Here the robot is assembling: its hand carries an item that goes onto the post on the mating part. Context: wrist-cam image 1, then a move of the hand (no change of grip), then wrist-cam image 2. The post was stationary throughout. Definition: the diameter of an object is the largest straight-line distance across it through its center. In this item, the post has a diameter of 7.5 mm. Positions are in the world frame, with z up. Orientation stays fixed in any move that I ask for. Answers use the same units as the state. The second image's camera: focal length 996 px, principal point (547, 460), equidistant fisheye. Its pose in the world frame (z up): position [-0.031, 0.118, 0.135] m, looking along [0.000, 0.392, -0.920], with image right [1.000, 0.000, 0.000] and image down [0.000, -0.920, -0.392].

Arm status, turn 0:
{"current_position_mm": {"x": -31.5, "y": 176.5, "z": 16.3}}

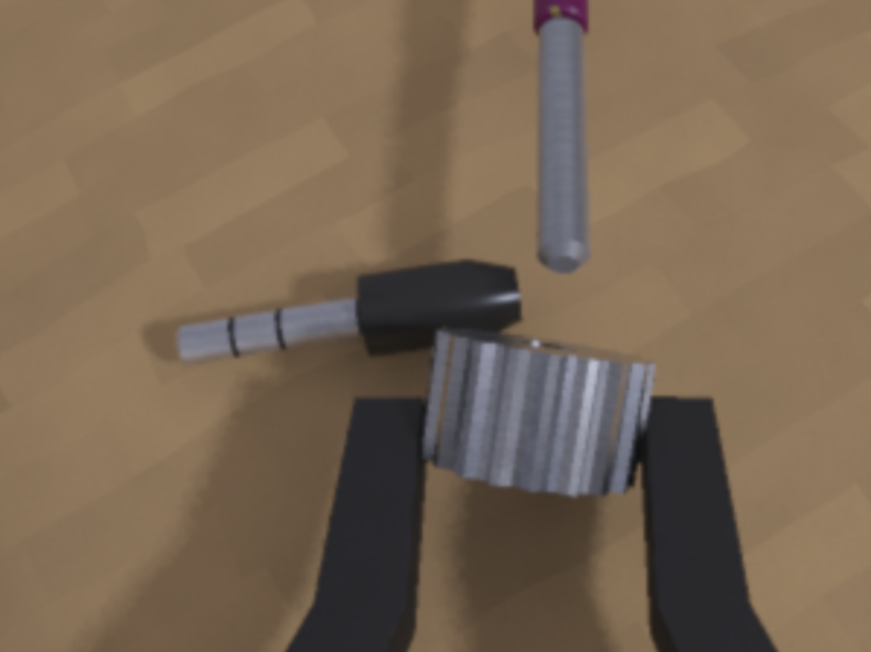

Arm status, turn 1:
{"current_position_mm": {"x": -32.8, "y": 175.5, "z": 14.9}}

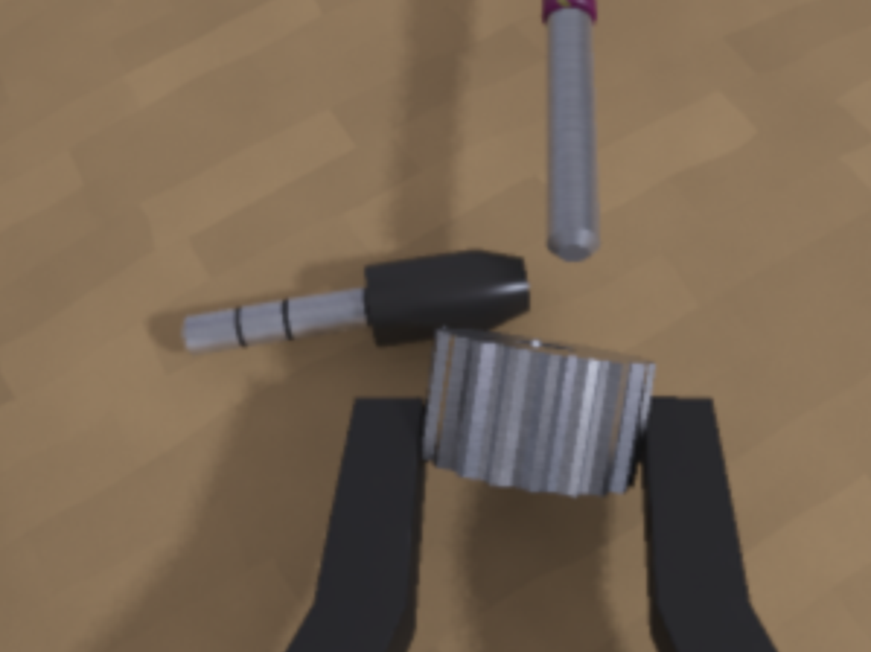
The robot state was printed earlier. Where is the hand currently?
{"x": -32.8, "y": 175.5, "z": 14.9}
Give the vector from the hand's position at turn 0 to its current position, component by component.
{"x": -1.3, "y": -1.0, "z": -1.4}
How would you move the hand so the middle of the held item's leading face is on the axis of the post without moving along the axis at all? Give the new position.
{"x": -29.1, "y": 175.5, "z": 15.8}
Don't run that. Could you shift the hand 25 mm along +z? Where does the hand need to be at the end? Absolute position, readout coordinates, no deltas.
{"x": -32.8, "y": 175.5, "z": 39.9}
